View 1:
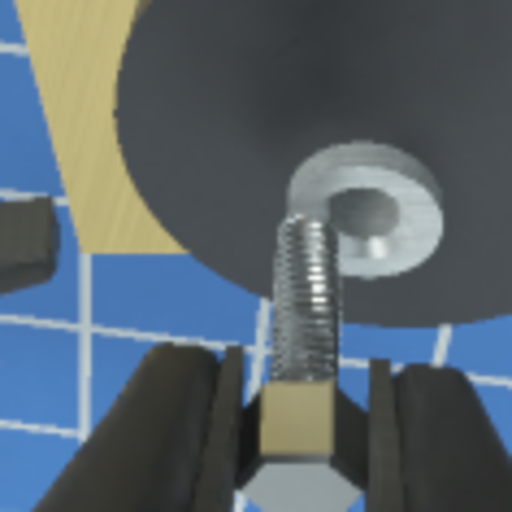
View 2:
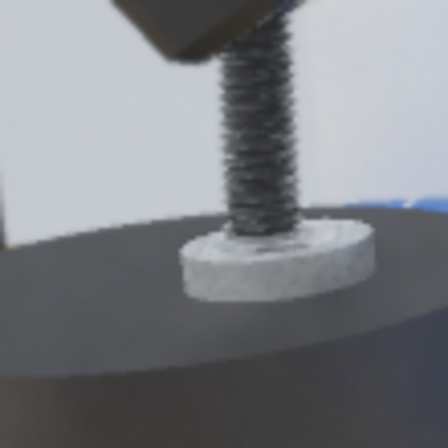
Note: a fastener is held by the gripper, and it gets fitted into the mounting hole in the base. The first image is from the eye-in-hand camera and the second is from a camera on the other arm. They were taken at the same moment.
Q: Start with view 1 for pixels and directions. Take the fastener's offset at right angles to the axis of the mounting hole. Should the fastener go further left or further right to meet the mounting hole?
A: right

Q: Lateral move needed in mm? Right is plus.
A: 5.2 mm

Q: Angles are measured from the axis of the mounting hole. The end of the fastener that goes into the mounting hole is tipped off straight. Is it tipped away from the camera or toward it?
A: toward
